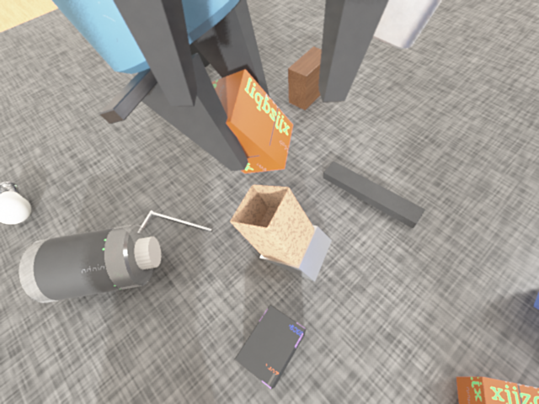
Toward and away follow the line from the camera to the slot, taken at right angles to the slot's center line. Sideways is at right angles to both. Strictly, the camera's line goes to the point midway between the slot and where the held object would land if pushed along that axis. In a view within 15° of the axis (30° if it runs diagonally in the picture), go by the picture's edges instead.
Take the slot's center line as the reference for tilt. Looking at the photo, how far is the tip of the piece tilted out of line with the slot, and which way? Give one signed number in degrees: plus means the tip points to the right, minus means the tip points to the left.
13°
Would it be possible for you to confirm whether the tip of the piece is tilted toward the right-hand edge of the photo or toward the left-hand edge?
It is tilted toward the right-hand edge.
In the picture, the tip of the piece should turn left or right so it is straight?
left
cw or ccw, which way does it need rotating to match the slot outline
cw
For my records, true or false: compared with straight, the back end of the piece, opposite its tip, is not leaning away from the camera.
True
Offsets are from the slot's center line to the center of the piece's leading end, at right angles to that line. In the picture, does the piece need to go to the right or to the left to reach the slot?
It needs to go to the left.
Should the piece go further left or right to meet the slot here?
left
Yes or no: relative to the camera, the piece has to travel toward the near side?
Yes
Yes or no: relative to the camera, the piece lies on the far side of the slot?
Yes
